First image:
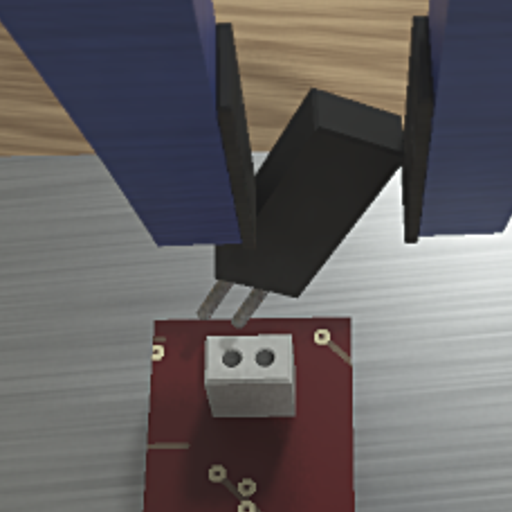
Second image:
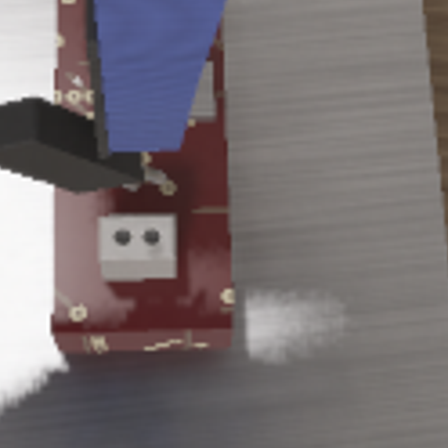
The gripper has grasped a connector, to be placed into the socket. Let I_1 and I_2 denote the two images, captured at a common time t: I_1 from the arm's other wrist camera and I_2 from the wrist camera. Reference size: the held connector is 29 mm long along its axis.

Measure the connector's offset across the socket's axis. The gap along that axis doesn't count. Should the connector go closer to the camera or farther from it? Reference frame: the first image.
Farther
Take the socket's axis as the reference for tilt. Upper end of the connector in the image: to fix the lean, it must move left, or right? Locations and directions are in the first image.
left
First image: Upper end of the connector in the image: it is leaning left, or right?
right
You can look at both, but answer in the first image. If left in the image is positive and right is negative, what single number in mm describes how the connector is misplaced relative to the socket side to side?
+1.9 mm
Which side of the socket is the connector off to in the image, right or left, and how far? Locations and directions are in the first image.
Left, 1.9 mm
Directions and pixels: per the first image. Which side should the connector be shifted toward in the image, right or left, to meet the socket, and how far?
Right, 1.9 mm
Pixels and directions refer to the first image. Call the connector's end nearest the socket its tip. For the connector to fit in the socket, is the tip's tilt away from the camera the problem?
No
